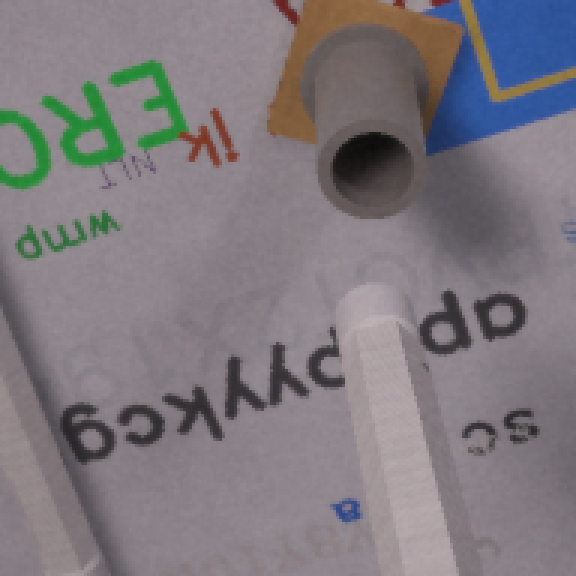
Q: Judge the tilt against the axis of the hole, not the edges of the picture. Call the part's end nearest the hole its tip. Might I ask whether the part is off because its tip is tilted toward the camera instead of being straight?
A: Yes

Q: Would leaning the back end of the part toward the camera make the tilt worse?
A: No

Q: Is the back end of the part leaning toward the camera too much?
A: No

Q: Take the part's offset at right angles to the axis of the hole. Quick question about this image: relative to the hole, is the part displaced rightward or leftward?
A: It's displaced leftward.

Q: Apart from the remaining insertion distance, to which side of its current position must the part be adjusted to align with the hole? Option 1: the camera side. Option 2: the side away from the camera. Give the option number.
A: 1

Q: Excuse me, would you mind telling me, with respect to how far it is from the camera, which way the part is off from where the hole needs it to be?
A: Too far from the camera

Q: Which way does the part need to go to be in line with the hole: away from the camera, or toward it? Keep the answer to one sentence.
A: It needs to go toward the camera.

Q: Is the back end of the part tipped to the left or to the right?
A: right

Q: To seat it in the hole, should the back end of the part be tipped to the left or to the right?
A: left

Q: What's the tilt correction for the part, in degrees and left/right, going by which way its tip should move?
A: 4° right
